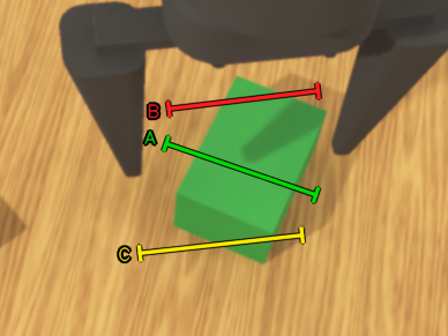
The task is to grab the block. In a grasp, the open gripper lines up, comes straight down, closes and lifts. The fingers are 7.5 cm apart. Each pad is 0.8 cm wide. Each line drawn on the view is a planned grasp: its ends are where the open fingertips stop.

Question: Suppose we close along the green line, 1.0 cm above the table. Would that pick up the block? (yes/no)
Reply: yes
